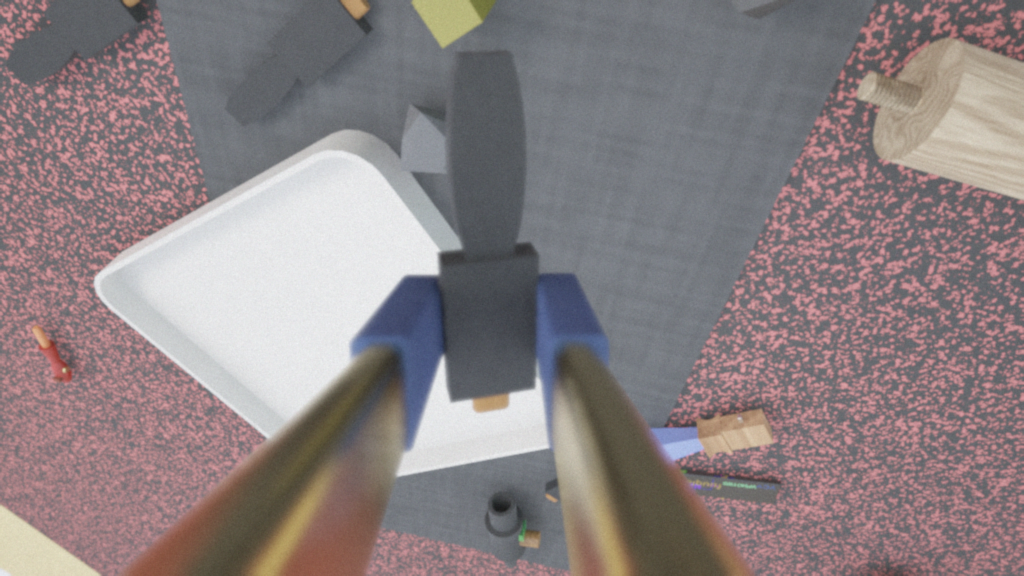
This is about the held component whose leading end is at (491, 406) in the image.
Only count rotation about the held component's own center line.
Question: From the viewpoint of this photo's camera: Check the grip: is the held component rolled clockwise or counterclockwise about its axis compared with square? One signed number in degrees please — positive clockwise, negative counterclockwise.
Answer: -14.1
